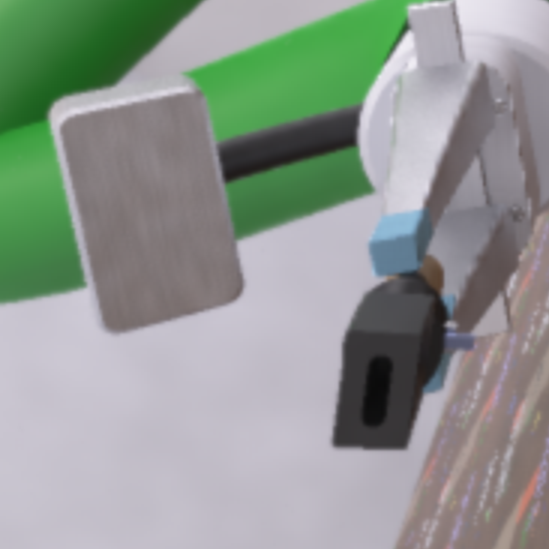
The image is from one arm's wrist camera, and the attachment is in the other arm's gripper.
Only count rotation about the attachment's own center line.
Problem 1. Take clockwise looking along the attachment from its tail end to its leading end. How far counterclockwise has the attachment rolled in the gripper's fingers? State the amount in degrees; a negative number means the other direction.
16

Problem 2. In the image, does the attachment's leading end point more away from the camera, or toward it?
Toward

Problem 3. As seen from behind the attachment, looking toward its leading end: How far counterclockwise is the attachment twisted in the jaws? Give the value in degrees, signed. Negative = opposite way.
16

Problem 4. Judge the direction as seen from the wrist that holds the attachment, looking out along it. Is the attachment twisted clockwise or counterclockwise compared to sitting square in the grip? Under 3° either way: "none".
Counterclockwise
